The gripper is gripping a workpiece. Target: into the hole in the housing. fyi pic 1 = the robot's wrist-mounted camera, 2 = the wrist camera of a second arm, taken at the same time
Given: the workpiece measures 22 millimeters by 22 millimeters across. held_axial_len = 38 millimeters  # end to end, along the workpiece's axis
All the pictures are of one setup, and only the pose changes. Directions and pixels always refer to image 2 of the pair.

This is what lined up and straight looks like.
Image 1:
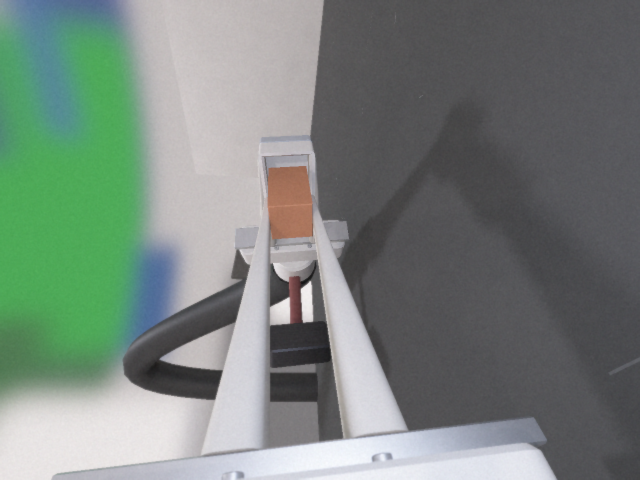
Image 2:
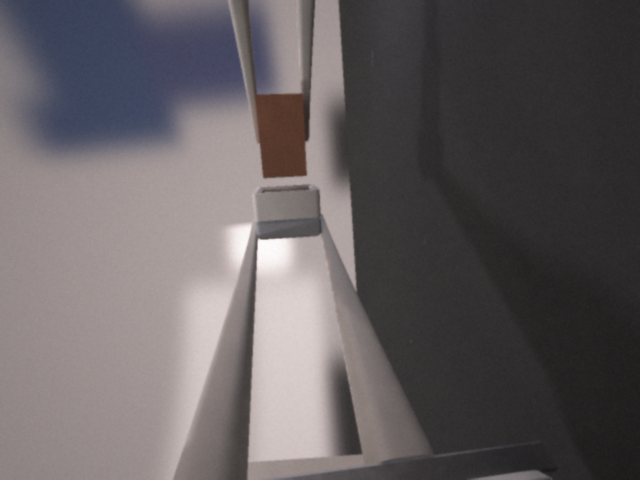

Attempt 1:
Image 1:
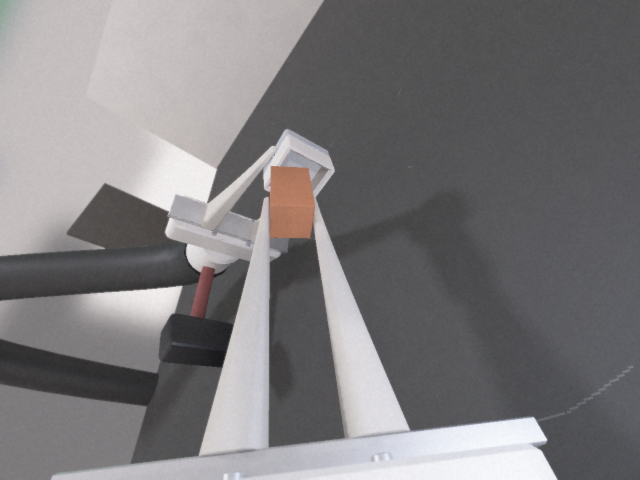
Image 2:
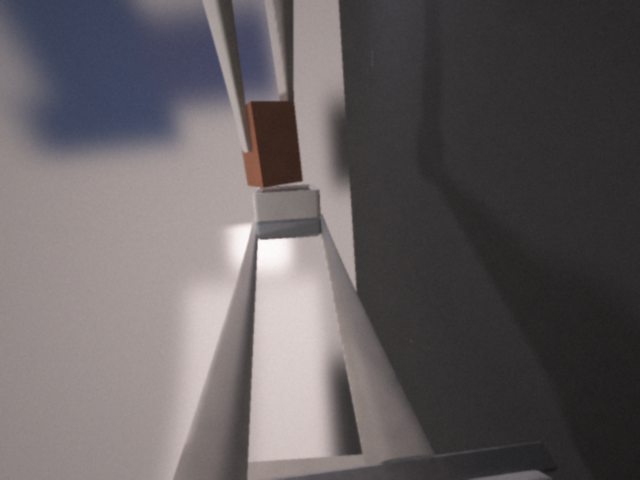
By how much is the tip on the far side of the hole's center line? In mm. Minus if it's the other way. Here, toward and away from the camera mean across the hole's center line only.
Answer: -3.5

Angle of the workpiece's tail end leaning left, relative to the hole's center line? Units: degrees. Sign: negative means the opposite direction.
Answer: 3
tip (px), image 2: (274, 183)
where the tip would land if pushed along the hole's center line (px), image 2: (275, 189)

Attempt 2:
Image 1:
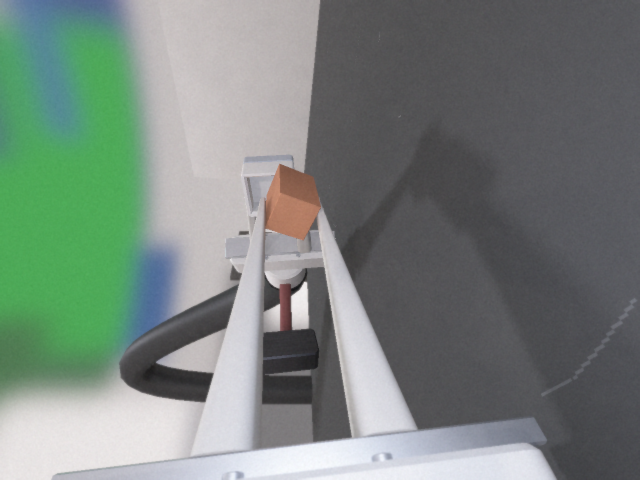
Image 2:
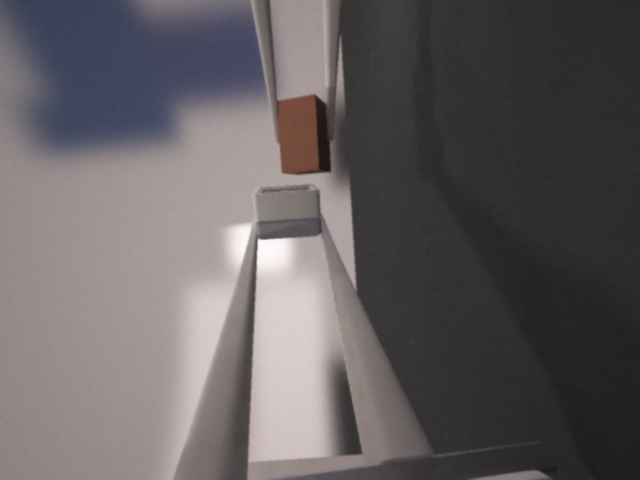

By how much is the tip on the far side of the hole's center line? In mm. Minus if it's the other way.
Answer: 11.4

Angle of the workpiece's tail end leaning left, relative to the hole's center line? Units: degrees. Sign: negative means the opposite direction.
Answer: 0
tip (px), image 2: (307, 172)
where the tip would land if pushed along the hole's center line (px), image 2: (308, 185)

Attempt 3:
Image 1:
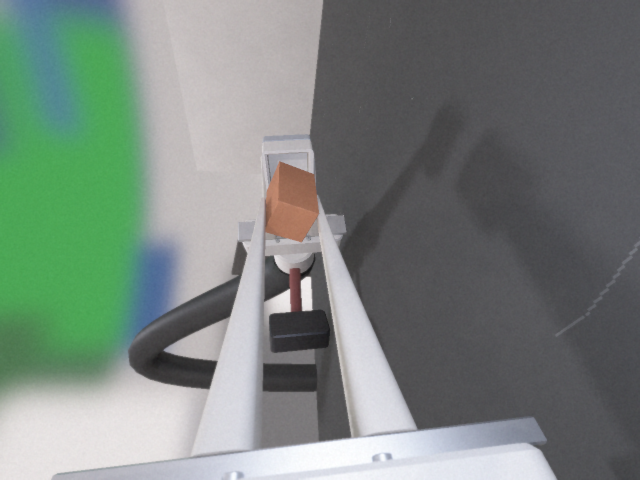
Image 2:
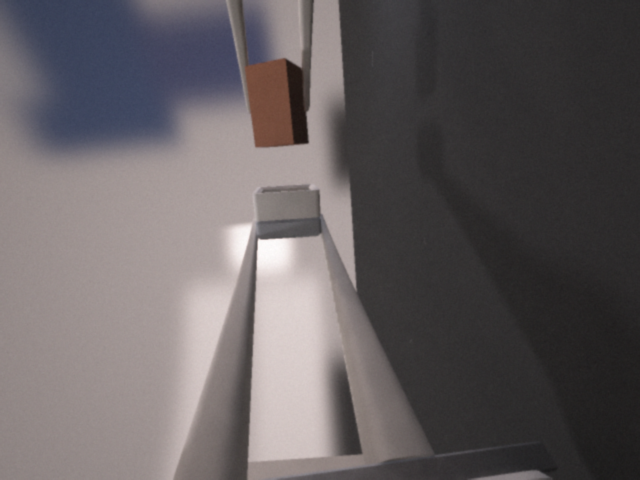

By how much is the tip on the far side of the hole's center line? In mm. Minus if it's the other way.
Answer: 7.0

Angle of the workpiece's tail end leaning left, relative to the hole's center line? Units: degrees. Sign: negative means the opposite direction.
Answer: 2
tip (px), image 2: (283, 145)
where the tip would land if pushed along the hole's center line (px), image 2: (286, 186)

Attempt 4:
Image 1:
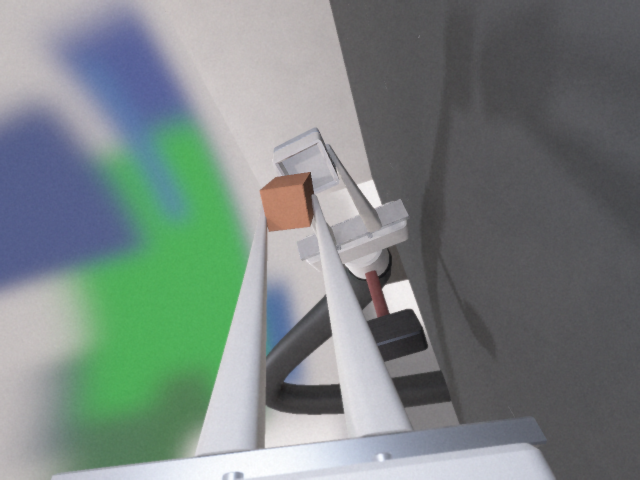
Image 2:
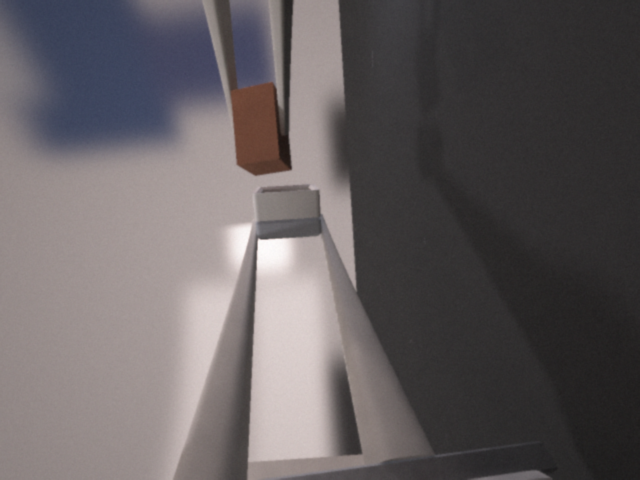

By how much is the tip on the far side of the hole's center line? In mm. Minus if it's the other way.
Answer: -2.9

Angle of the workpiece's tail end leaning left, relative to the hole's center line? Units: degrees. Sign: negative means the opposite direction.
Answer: 0
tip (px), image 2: (266, 168)
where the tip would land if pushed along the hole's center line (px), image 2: (268, 189)

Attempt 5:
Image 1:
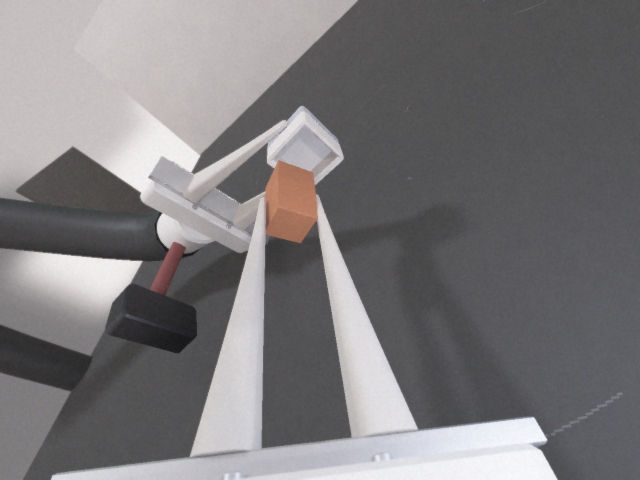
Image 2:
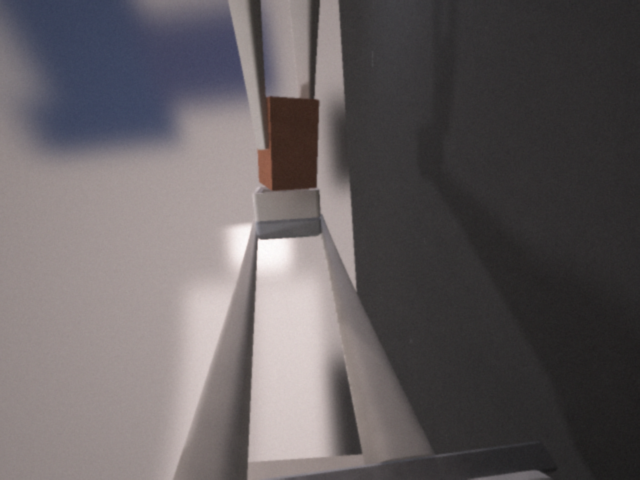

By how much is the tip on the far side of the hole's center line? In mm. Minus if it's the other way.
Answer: -15.4

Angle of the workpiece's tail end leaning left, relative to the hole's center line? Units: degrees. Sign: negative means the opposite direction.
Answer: -4
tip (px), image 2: (286, 185)
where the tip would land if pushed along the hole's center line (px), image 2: (287, 191)
